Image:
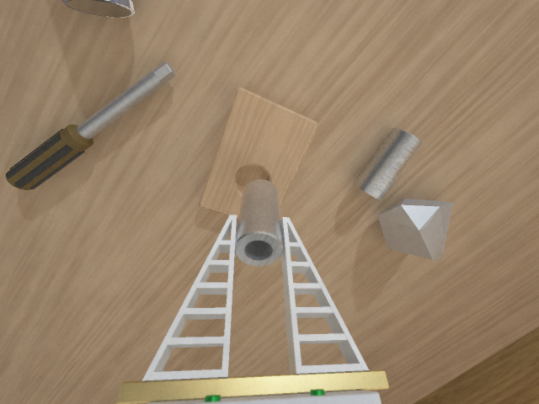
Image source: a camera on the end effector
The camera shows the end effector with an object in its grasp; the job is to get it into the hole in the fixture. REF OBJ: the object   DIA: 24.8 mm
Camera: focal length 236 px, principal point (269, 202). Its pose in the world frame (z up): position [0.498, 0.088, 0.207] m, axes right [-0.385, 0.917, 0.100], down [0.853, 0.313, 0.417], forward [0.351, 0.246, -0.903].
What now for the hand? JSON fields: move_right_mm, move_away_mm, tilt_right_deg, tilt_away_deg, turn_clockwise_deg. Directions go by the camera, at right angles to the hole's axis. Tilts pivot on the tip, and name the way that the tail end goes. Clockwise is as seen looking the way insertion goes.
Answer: {"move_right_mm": -4.4, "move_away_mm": -0.5, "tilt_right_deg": 6, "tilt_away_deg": -9, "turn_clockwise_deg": 0}

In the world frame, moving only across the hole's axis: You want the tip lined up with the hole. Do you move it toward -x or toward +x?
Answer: +x

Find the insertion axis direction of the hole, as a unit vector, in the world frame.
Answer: [0.00, 0.00, -1.00]

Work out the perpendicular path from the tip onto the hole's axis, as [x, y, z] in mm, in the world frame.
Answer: [1.7, -4.1, 0.0]

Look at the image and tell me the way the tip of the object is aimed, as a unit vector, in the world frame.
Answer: [-0.18, 0.02, -0.98]

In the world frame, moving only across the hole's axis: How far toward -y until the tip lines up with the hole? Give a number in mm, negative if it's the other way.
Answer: 4.1

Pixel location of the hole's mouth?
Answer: (252, 182)

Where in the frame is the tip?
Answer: (260, 195)

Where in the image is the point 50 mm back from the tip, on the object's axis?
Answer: (258, 247)

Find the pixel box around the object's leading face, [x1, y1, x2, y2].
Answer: [242, 179, 278, 209]

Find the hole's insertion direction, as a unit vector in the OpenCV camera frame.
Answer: [-0.10, -0.42, 0.90]

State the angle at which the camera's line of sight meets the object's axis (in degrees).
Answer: 32°

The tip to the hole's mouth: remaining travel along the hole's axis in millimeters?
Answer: 26.0 mm

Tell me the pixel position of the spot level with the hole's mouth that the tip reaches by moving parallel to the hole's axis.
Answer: (258, 182)

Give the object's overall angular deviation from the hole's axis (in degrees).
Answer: 11°
